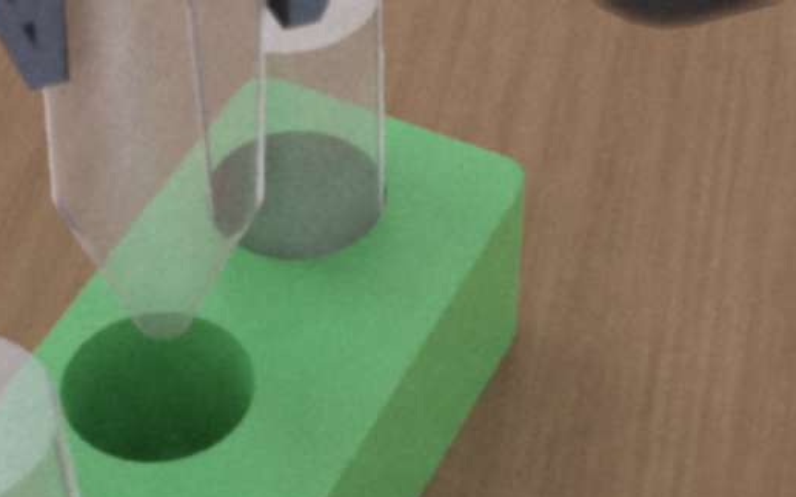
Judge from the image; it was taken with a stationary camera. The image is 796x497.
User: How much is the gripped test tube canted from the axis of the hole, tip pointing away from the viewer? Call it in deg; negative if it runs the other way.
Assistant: -5
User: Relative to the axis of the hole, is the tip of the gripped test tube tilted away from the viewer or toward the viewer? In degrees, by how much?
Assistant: 5° toward
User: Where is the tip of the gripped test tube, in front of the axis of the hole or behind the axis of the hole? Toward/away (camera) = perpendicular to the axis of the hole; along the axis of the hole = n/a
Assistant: behind
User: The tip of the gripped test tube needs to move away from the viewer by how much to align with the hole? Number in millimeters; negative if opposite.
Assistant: -1.6
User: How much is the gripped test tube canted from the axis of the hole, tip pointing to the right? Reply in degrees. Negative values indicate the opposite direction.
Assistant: -5
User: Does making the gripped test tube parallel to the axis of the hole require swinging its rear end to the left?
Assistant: yes
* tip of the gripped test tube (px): [162, 322]
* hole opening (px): [157, 385]
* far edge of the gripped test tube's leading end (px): [160, 305]
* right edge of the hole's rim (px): [254, 371]
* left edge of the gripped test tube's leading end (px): [138, 324]
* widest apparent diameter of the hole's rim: 196 px
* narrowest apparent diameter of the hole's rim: 149 px
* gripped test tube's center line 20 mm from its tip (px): [158, 203]
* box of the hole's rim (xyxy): [60, 312, 254, 462]
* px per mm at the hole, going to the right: 7.6
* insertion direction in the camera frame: [-0.03, 0.60, 0.80]
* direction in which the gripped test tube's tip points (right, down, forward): [-0.09, 0.67, 0.73]
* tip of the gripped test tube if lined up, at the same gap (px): [149, 333]
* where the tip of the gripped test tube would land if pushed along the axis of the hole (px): [170, 374]
